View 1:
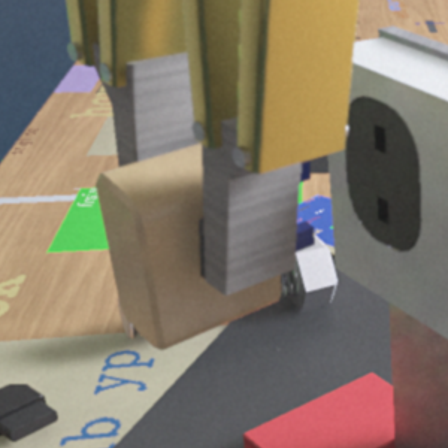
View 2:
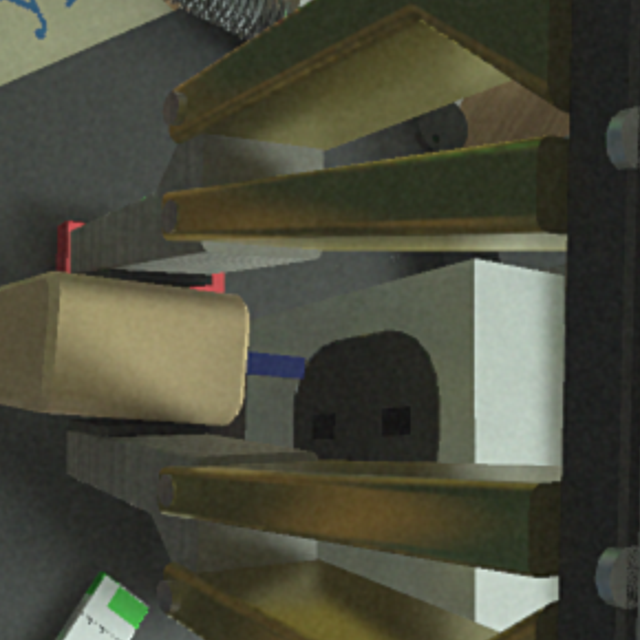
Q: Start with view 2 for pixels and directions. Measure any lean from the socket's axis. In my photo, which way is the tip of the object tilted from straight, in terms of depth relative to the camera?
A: Toward the camera
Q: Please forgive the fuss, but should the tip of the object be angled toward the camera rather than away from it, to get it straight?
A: No
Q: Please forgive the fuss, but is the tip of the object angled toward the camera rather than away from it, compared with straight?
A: Yes
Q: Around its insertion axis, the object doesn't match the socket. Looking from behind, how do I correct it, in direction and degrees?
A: Counter-clockwise by 7°
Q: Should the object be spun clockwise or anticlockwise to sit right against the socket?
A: anticlockwise
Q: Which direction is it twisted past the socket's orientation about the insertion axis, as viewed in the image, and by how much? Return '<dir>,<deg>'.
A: clockwise,7
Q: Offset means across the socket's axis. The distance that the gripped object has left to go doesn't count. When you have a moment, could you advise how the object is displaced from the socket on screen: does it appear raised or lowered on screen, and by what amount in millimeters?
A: Raised, 9.5 mm
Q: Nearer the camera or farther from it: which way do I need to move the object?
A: Nearer the camera.
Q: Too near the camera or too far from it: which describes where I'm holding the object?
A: Too far from it.
